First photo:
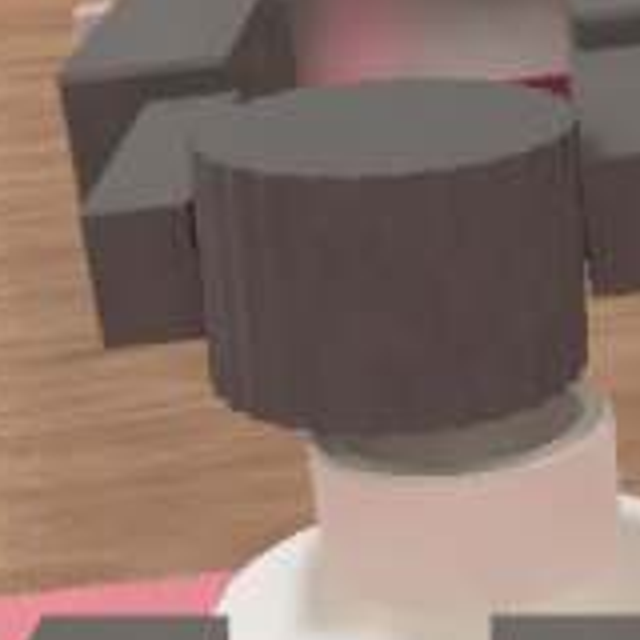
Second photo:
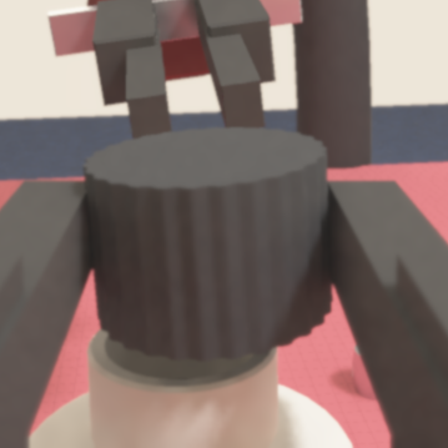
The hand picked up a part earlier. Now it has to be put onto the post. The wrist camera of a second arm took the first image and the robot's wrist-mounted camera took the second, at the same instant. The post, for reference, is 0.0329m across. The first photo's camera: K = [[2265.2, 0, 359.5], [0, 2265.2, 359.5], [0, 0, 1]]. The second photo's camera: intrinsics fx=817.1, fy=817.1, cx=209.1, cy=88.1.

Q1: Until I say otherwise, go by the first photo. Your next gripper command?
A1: Tilt the part's top 3 degrees left, pivoting on its bottom. Shift the part 5.8 mm right. Then push it straight on.
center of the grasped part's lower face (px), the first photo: (398, 365)
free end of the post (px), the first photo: (458, 416)
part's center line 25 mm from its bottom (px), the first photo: (384, 138)
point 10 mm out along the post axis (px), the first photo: (449, 329)
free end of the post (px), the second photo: (182, 339)
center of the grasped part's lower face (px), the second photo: (214, 303)
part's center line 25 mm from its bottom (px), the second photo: (205, 162)
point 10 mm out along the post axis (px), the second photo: (181, 285)
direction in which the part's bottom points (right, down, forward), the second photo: [0.07, 0.98, 0.16]
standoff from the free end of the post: 6.5 mm
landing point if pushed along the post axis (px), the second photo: (215, 338)
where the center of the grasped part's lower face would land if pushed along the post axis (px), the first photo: (405, 421)
